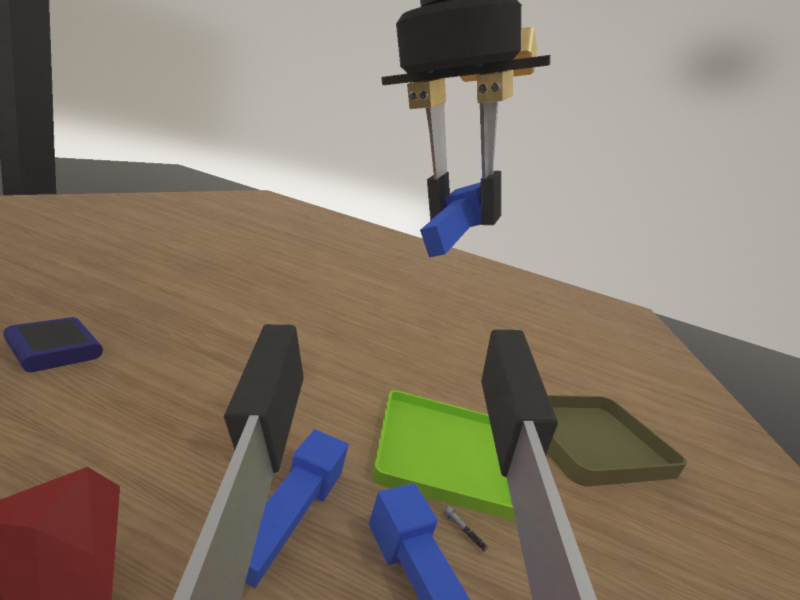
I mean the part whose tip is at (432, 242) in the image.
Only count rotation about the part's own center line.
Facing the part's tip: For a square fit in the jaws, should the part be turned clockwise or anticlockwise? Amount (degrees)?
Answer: clockwise, 15 degrees

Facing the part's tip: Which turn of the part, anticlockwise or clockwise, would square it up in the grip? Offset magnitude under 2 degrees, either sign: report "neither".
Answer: clockwise

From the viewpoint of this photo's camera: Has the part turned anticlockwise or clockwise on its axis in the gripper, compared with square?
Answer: anticlockwise

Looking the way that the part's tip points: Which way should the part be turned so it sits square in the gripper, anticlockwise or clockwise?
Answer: anticlockwise
